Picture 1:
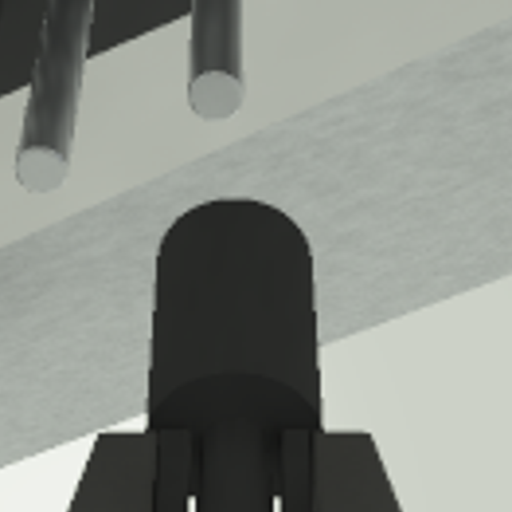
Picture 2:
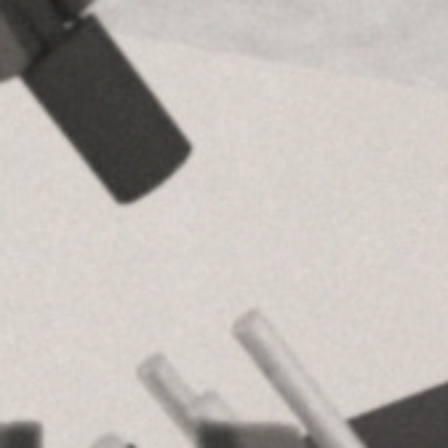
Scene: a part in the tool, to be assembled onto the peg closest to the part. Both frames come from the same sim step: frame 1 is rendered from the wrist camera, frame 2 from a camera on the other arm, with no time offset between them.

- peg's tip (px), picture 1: (215, 99)
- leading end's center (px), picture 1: (234, 263)
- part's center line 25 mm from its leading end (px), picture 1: (234, 454)
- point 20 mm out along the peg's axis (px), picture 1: (214, 209)
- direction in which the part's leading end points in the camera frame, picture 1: [0.00, -0.68, 0.73]
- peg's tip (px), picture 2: (244, 319)
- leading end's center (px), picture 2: (155, 175)
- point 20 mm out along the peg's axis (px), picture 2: (165, 216)
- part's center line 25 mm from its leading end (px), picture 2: (48, 35)
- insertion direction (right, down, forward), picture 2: [0.60, 0.72, 0.35]
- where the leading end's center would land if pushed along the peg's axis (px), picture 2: (258, 310)
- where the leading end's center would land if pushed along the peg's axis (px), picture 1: (233, 114)
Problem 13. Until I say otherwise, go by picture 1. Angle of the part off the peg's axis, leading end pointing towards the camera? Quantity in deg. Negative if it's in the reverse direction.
0.0
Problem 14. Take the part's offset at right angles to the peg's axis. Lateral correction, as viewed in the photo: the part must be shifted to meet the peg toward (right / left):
Left
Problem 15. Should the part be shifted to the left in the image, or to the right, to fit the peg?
It should be shifted to the left.
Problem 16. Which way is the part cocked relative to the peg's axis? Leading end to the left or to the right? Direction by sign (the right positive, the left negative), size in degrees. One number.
0.1
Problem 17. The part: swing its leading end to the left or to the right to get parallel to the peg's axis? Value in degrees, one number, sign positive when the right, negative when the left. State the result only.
-0.1
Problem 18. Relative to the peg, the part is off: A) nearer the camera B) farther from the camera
B
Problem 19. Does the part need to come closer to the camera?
Yes.
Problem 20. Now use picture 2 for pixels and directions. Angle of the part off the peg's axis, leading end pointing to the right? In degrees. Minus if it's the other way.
0.1
